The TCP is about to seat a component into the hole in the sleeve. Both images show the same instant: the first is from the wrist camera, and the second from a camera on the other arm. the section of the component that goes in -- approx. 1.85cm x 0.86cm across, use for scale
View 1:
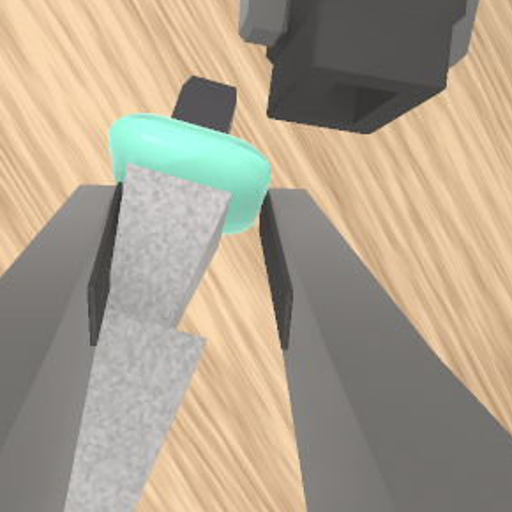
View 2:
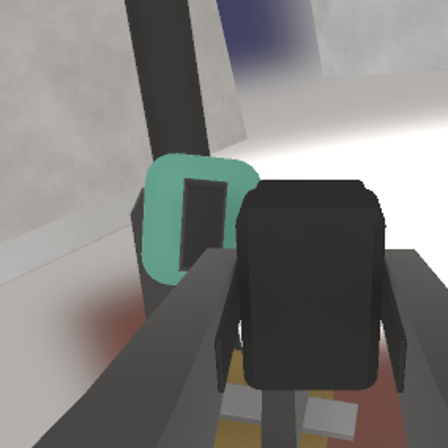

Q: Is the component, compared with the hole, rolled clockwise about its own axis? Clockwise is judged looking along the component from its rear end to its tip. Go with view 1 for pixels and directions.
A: no
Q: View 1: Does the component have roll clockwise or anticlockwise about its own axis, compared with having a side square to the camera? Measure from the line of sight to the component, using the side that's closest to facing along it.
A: anticlockwise
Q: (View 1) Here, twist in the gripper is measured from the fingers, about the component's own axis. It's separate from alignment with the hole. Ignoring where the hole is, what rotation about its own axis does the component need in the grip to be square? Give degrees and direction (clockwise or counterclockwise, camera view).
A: 2.5° counterclockwise
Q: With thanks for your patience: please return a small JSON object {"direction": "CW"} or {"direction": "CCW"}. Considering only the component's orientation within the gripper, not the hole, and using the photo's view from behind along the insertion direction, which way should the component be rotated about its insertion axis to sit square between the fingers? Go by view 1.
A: {"direction": "CCW"}
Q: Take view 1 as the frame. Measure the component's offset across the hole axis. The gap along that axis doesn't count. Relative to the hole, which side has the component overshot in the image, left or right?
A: Left
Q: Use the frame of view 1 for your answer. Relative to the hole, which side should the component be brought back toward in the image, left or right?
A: Right
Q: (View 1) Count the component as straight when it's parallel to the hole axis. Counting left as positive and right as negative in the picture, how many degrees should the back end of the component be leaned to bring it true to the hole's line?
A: -7.6°
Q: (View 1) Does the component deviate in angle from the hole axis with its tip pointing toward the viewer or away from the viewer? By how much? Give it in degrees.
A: 15.6° away
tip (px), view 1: [211, 106]
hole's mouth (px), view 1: [345, 105]
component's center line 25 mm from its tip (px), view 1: [165, 244]
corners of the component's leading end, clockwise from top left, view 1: [193, 75], [236, 87], [226, 134], [188, 123]
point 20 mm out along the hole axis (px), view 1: [329, 228]
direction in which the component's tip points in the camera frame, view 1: [0.29, -0.90, 0.32]
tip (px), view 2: [203, 228]
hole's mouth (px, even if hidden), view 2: [310, 254]
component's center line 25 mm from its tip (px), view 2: [201, 218]
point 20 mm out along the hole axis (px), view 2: [310, 220]
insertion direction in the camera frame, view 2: [0.00, 0.43, -0.90]
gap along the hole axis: 3 mm
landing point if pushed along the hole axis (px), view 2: [201, 233]
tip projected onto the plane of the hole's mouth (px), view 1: [213, 91]
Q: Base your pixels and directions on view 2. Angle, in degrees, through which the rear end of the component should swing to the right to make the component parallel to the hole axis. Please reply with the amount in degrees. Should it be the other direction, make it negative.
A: +7.0
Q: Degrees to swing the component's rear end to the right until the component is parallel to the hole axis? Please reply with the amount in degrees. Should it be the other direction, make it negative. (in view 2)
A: +7.0
